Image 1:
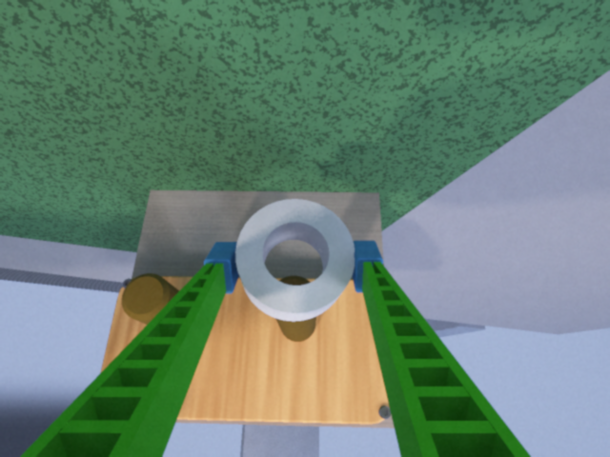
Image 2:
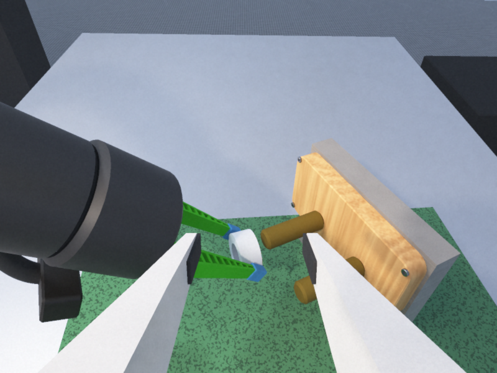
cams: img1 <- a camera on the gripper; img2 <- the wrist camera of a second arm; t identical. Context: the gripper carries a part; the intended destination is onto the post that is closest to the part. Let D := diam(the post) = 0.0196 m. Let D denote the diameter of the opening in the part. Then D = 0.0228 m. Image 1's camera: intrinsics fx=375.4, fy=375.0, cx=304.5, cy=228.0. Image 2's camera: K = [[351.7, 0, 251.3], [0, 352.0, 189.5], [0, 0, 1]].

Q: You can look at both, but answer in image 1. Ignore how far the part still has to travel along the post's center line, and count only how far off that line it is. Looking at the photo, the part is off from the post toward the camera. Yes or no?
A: No
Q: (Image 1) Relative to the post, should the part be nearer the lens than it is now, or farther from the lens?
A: Nearer
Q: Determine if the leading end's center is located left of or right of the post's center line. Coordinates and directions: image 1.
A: right
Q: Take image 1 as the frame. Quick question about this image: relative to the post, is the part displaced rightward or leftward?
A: It's displaced rightward.
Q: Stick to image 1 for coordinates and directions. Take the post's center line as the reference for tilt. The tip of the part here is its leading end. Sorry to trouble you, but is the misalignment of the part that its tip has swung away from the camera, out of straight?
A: Yes
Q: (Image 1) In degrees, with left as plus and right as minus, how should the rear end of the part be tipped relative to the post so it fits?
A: +4.6°
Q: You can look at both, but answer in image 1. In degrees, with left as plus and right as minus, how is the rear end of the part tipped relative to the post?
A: -4.6°
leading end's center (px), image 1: (293, 267)
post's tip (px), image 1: (293, 297)
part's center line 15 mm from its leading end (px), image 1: (295, 255)
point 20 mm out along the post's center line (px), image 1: (290, 284)
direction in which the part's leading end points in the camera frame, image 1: [-0.07, 0.37, 0.93]
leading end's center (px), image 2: (254, 250)
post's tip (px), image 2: (264, 240)
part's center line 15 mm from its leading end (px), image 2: (239, 254)
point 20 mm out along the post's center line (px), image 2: (244, 247)
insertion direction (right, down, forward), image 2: [0.90, -0.29, 0.33]
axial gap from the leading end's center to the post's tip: 10.0 mm
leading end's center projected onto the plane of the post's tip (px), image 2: (263, 246)
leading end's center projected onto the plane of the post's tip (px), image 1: (294, 275)
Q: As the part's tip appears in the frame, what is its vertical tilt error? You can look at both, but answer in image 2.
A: Tip tilted down
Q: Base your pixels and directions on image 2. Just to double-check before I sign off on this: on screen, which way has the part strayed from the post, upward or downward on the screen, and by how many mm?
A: Downward, 5.0 mm
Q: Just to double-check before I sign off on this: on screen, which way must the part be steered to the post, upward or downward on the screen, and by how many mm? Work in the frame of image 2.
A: Upward, 5.0 mm
